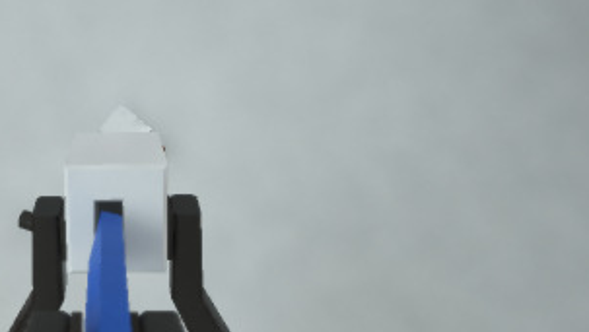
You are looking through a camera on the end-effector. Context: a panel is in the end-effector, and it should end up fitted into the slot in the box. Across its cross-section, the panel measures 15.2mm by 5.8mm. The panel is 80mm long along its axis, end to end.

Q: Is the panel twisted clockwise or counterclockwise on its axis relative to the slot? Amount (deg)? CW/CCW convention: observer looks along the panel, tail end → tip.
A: clockwise, 15.0°
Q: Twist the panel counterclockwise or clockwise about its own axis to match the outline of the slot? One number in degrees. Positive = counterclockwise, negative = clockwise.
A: 15.0
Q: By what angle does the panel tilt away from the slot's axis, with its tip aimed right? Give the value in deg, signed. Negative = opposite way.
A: -1.2
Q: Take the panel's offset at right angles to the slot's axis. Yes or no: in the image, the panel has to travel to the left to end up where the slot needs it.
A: No
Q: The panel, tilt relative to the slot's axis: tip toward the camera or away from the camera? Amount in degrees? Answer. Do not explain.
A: away, 0.5°
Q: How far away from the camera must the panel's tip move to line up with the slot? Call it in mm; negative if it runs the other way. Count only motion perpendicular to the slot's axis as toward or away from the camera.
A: -1.1
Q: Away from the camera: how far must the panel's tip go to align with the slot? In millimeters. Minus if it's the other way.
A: -1.1
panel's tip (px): (105, 238)
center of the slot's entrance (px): (109, 230)
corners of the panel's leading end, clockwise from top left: (101, 210), (121, 215), (108, 265), (88, 260)
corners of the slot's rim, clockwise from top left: (94, 201), (122, 201), (123, 258), (96, 258)
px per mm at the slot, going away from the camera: 3.3
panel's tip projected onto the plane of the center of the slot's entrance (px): (105, 234)
